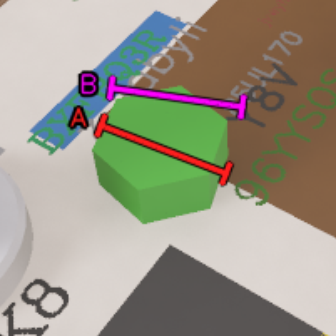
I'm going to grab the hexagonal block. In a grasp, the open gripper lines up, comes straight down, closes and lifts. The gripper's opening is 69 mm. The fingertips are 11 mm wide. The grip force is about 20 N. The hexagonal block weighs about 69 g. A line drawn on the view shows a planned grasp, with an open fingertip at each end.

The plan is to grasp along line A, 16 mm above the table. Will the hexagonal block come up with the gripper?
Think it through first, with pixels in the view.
Open fingertips: (101, 125) and (226, 173)
Way in: clear.
The fingers overlap it by 12 mm from their tips.
Width at the pads: 59 mm
Once gripped, the pads press on it about 10° from head-on.
Weight: about 69 g
Center of mass: (162, 153), 1 mm horizontally from the middle of where it's gripped
The pads can hold that.
Answer: Yes
